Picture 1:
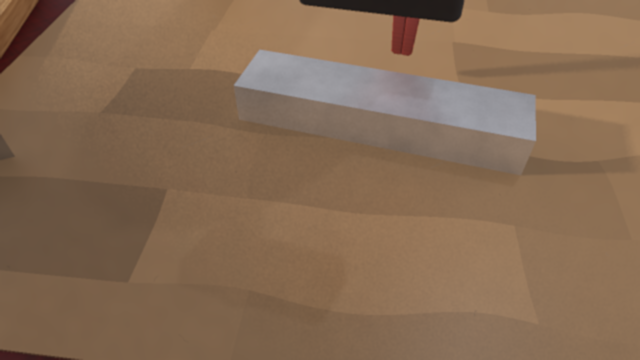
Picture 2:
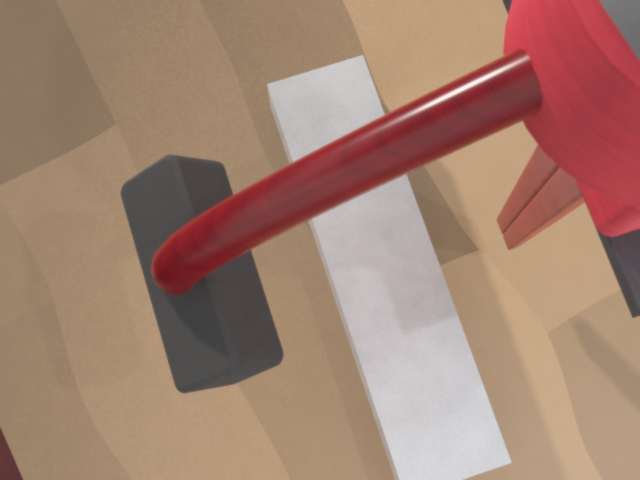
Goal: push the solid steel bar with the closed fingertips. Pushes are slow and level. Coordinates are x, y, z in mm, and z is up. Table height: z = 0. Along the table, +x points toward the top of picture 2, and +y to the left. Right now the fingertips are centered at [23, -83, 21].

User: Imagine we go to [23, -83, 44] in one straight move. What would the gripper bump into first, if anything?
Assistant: Nothing
